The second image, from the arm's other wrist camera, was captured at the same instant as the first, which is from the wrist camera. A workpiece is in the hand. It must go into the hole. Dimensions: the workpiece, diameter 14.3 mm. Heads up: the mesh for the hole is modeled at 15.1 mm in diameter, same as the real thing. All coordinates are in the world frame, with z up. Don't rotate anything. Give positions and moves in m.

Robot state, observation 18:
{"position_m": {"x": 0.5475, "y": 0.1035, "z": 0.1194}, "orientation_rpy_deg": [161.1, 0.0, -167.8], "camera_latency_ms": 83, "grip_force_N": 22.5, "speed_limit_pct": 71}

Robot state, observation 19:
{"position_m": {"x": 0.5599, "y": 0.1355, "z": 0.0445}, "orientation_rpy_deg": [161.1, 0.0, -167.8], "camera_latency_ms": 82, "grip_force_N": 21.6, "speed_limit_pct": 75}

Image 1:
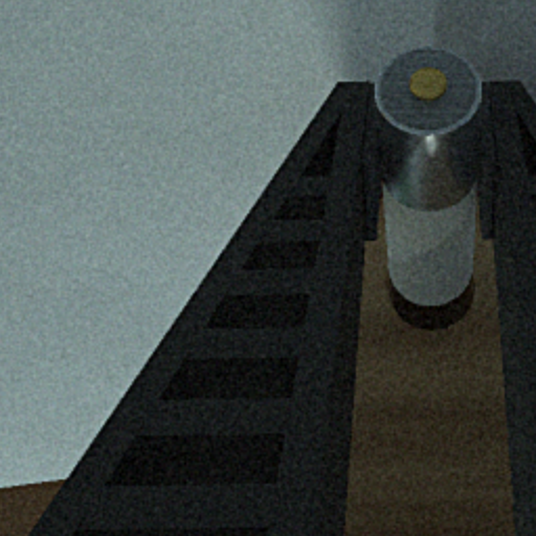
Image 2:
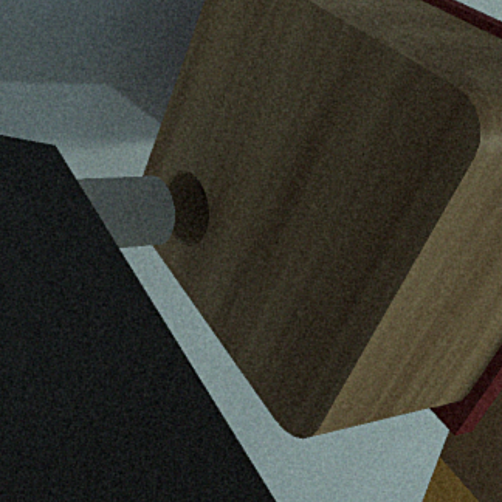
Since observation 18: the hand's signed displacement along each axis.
{"x": 0.0124, "y": 0.0320, "z": -0.0749}
